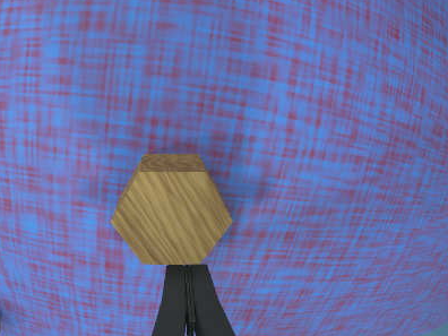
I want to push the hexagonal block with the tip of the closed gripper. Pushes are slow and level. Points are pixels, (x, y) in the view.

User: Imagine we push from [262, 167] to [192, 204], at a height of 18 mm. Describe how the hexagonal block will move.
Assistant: It slides along with almost no turn.
